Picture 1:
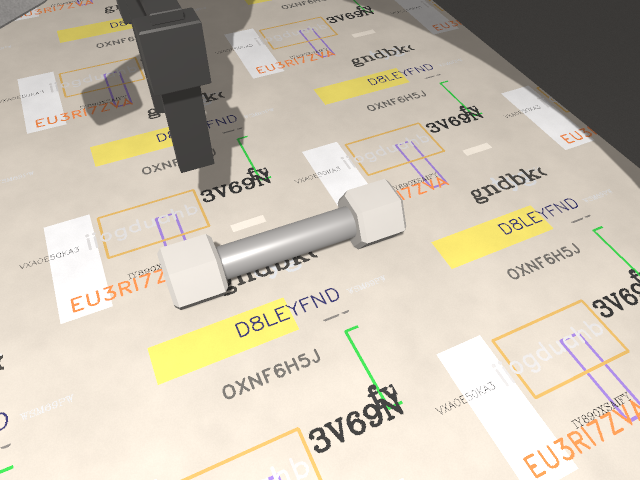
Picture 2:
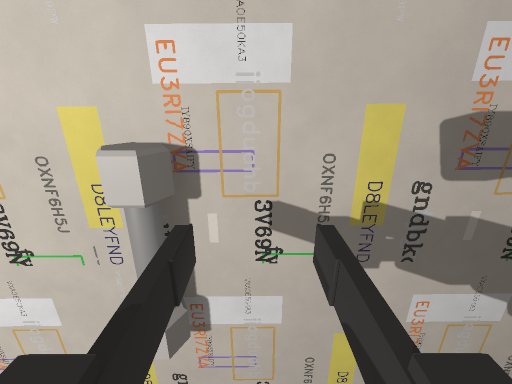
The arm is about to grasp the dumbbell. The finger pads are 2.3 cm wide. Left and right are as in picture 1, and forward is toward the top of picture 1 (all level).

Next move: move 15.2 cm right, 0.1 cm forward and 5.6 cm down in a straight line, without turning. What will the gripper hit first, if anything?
The dumbbell
